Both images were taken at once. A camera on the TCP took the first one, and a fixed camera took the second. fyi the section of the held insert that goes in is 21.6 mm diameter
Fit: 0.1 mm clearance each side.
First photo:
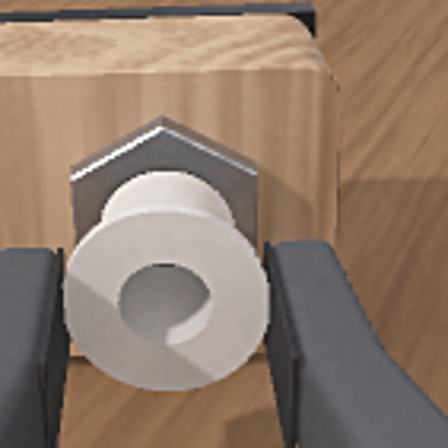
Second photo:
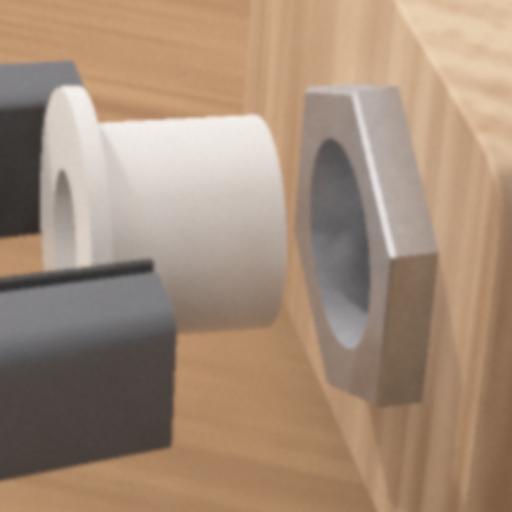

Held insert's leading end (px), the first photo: [167, 231]
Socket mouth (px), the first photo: [165, 224]
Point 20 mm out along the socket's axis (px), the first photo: [166, 293]
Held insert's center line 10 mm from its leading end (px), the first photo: [166, 265]
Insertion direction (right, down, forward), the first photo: [0.04, -0.33, 0.94]
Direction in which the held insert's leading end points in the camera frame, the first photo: [0.06, -0.30, 0.95]
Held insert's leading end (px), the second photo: [259, 221]
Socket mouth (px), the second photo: [339, 243]
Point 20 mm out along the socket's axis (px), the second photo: [149, 263]
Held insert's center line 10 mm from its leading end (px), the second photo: [163, 227]
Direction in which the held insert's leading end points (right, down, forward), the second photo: [0.95, -0.03, 0.30]
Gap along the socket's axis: 8.8 mm
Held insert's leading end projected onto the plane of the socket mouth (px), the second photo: [342, 213]
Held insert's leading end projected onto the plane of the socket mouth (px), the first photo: [166, 204]
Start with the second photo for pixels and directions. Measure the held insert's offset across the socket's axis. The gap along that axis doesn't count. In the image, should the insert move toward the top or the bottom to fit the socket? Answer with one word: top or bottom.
bottom
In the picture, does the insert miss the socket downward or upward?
It misses upward in the picture.
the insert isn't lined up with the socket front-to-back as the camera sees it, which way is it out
forward, toward the camera
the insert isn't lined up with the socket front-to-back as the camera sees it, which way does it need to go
back, away from the camera
